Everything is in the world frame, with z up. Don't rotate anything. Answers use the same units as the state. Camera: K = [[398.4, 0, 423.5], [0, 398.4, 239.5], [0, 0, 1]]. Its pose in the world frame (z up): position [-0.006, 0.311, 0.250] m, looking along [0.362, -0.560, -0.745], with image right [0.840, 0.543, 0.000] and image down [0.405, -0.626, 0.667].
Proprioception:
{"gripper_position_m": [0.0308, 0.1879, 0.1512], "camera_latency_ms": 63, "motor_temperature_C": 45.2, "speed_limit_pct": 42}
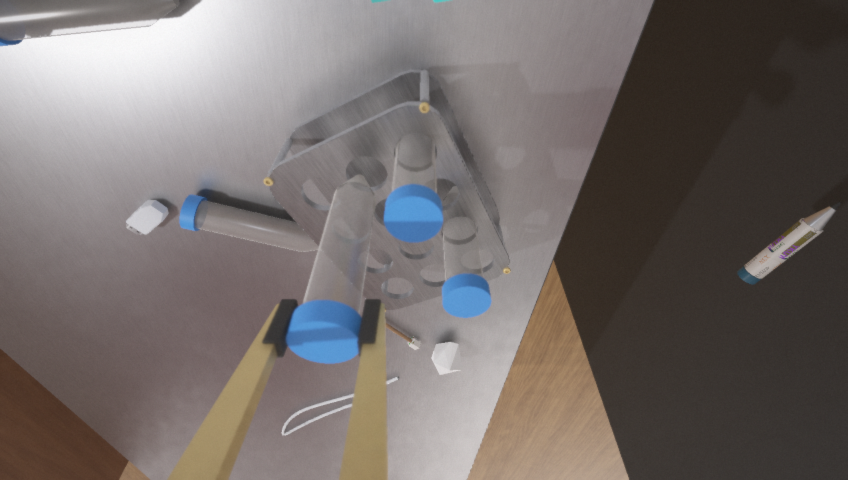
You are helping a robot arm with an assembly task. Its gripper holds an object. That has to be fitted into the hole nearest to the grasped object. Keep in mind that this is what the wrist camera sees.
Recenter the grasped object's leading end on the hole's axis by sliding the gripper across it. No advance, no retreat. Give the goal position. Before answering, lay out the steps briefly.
Now at [0.0308, 0.1879, 0.1512]
Move by [0.0037, -0.0007, 0.0000]
x: 0.0308 + 0.0037 = 0.0345
y: 0.1879 - 0.0007 = 0.1872
z: 0.1512 + 0.0000 = 0.1512
Answer: [0.0345, 0.1872, 0.1512]
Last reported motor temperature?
45.2 C
